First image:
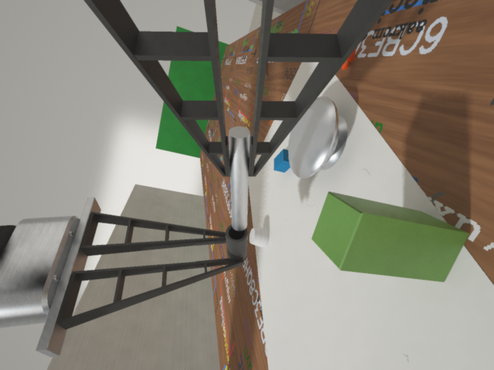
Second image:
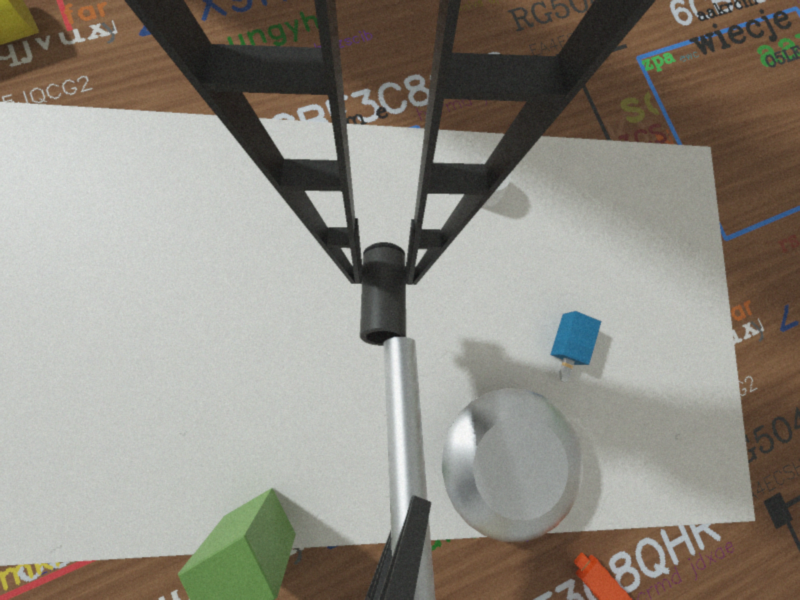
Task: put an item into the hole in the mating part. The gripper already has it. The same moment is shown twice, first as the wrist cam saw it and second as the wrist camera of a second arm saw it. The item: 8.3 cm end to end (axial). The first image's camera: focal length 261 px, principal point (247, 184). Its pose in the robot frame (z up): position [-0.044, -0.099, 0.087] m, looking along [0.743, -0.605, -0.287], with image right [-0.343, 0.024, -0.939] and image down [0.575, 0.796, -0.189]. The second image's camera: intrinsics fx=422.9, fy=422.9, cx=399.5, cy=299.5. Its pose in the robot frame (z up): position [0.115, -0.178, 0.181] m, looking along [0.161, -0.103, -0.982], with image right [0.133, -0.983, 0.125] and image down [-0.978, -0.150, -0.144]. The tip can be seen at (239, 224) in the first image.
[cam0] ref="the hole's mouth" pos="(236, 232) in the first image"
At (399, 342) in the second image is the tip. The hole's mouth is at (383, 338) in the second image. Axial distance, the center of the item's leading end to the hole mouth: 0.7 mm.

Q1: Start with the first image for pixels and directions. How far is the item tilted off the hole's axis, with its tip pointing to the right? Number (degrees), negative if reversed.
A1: 0.3
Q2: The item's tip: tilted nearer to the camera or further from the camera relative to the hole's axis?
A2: Nearer
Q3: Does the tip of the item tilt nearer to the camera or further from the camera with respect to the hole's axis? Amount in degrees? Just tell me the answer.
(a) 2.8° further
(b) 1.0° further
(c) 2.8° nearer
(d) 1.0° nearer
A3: c
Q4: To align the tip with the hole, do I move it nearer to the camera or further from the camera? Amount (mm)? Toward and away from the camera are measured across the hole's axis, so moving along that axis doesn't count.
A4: Nearer, 6.3 mm
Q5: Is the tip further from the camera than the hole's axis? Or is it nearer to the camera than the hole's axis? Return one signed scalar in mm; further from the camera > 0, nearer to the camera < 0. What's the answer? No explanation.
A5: 6.3
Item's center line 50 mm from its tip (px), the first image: (239, 176)
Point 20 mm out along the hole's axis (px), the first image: (236, 216)
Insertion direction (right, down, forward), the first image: [-0.02, 0.68, 0.74]
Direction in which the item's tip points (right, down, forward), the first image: [-0.02, 0.71, 0.70]
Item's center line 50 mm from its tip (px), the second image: (408, 495)
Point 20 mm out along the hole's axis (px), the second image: (382, 394)
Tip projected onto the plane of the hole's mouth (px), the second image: (399, 341)
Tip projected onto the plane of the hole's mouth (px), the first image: (239, 225)
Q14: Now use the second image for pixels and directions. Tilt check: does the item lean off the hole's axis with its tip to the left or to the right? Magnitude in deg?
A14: Left, 2.8°
